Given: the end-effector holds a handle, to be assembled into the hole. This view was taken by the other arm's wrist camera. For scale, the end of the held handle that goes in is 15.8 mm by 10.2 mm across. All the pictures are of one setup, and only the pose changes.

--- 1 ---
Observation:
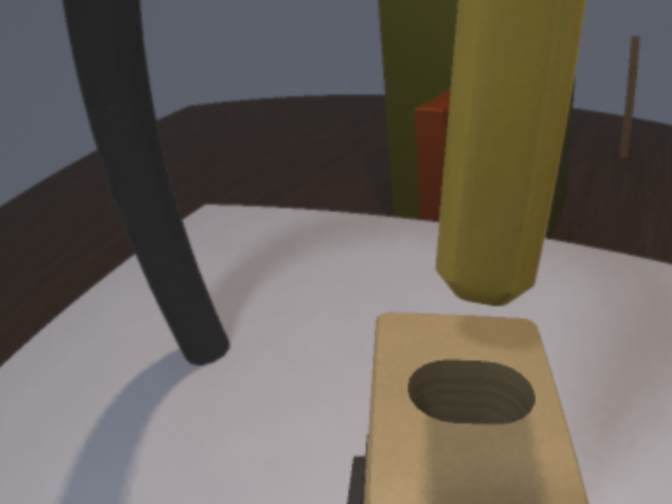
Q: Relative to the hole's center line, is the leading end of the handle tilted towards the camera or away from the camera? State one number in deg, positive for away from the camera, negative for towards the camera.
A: 0

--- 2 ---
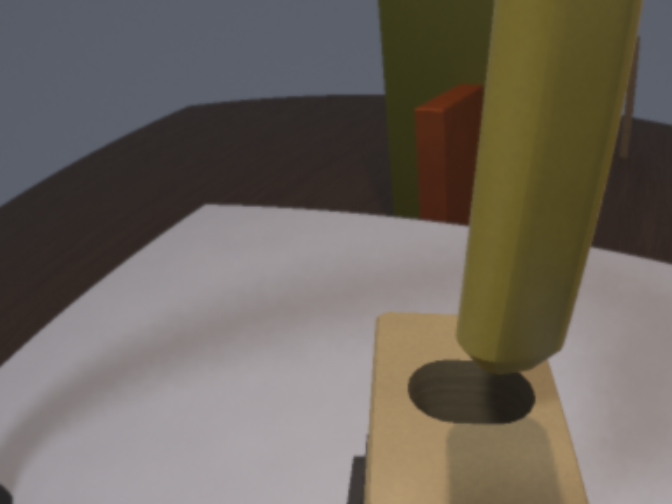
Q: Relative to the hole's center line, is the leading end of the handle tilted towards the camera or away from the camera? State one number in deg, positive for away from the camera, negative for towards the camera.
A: 0

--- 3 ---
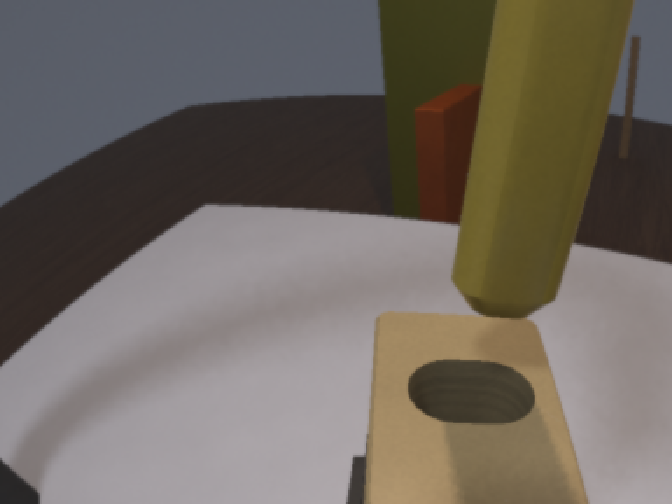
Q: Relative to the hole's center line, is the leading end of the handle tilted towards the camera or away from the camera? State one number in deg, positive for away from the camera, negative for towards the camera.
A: -1

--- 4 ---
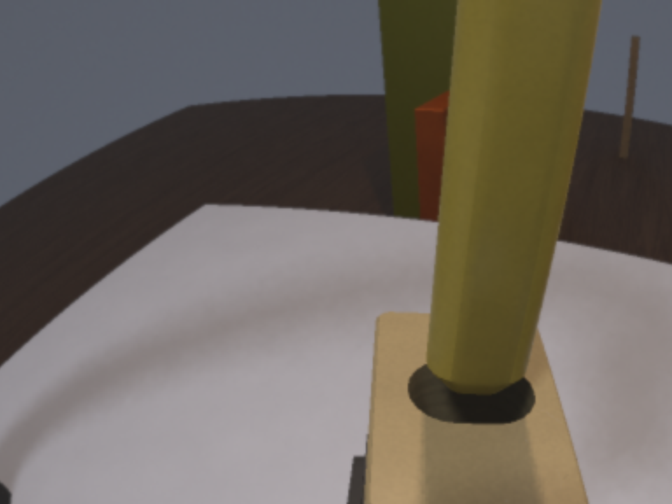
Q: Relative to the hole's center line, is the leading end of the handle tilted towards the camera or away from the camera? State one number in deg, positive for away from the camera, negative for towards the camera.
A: 0
